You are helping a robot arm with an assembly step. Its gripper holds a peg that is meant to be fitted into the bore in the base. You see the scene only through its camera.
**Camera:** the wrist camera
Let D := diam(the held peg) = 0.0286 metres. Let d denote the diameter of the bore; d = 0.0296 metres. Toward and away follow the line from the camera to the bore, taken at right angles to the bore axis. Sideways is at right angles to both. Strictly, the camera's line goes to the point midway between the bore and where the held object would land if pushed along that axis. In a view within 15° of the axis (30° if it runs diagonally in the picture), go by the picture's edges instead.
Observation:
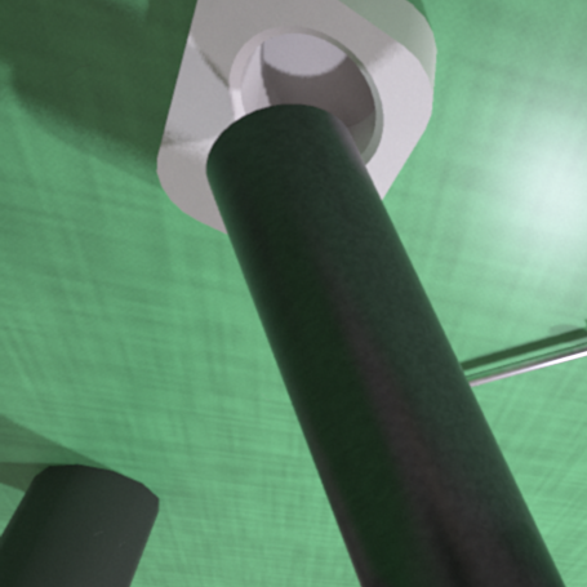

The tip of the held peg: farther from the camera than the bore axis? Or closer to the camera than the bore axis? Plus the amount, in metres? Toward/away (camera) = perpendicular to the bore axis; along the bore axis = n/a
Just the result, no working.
Closer, 0.0001 m

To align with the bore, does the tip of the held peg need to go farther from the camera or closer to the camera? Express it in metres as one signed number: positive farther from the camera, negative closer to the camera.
0.0001

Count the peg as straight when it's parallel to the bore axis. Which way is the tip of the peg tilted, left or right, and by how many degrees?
Left, 33 degrees

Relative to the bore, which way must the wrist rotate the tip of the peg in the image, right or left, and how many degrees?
Right, 33 degrees

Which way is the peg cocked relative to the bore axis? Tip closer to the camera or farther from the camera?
Closer

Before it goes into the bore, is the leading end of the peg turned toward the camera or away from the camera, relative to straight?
toward
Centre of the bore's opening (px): [307, 111]
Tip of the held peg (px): [284, 165]
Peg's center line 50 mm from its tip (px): [380, 391]
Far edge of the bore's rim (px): [286, 165]
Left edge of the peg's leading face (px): [207, 157]
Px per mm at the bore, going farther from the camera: 4.2
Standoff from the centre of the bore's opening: 0.0240 m
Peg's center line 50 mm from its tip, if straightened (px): [207, 352]
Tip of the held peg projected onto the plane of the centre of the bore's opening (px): [306, 110]
